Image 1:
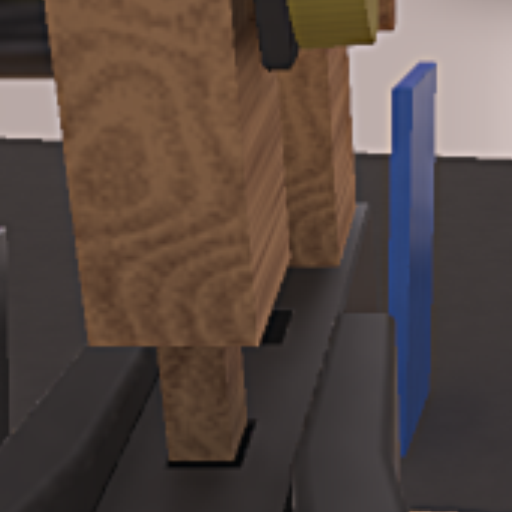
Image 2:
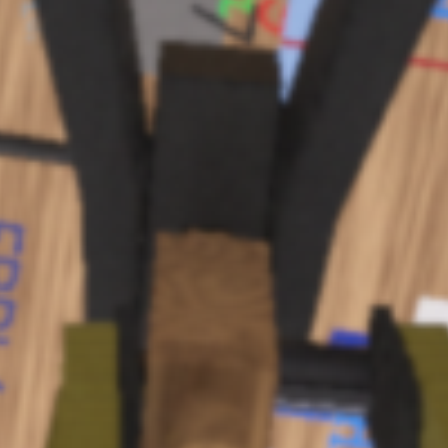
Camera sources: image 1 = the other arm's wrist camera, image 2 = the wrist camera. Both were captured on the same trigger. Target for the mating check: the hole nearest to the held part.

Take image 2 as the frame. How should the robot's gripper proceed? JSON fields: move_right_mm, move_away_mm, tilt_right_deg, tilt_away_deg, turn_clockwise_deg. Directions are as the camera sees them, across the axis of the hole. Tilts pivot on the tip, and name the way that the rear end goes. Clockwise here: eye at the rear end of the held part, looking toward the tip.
{"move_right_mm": -0.2, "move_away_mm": 0.0, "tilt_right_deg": 0, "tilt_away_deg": 0, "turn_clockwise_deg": 0}
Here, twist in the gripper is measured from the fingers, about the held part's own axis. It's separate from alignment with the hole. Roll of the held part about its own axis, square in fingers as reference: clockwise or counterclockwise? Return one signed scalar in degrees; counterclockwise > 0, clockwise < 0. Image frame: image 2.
-4
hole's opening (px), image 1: (211, 442)
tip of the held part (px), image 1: (209, 441)
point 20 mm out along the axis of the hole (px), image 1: (188, 200)
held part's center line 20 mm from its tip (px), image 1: (185, 198)
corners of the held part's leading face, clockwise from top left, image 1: (185, 422), (247, 422), (233, 462), (169, 462)
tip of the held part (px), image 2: (207, 252)
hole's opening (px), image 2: (206, 252)
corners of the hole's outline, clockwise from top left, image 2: (184, 227), (232, 231), (227, 276), (180, 272)
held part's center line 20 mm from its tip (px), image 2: (207, 318)
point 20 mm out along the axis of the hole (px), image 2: (205, 318)
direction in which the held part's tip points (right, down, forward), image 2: [0.06, -0.28, 0.96]
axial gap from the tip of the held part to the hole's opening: 0 mm
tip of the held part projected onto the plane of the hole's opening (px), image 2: (207, 251)
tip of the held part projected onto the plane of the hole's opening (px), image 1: (209, 443)
